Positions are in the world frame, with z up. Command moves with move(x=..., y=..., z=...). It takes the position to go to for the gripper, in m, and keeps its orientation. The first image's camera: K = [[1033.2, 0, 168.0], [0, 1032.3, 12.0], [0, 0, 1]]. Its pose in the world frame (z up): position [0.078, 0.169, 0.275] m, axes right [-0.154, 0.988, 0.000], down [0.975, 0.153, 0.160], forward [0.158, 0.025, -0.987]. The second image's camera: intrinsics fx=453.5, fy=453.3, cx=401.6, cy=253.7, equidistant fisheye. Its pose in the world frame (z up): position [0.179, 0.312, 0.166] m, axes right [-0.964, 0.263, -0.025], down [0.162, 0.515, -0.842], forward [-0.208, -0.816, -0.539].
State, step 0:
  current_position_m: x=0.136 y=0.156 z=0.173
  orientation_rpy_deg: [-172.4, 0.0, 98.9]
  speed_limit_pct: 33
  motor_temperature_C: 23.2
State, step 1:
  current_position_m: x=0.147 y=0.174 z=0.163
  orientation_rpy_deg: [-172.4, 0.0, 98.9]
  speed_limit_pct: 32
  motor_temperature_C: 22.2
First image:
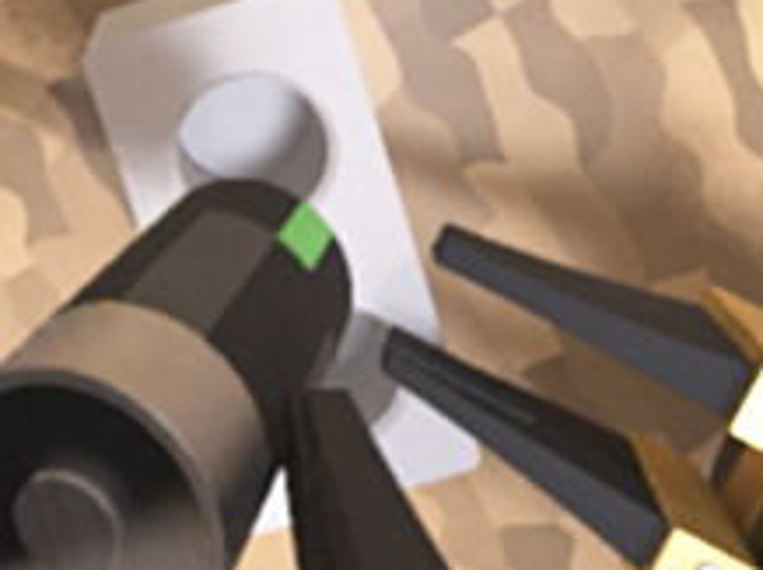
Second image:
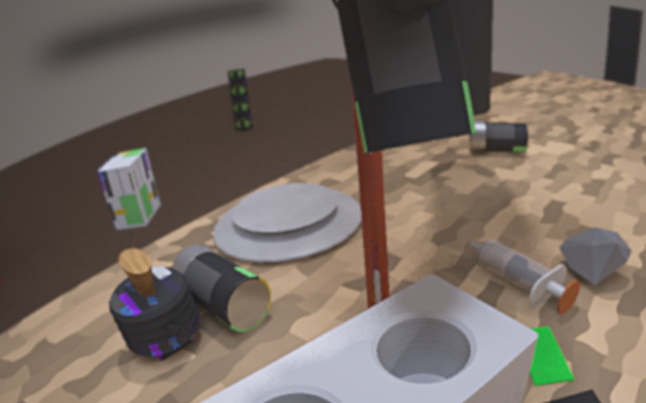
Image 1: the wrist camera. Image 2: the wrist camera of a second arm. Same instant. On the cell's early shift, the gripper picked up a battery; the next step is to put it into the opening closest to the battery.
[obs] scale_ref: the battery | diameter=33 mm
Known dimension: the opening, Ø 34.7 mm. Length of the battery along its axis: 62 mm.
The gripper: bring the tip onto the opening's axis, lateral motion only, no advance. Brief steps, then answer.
Now at x=0.147 y=0.174 z=0.163
Move by x=0.001 y=0.007 z=0.000
x: 0.147 + 0.001 = 0.148
y: 0.174 + 0.007 = 0.181
z: 0.163 + 0.000 = 0.163
Final answer: move(x=0.148, y=0.181, z=0.163)
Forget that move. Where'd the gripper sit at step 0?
x=0.136 y=0.156 z=0.173
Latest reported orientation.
[-172.4, 0.0, 98.9]
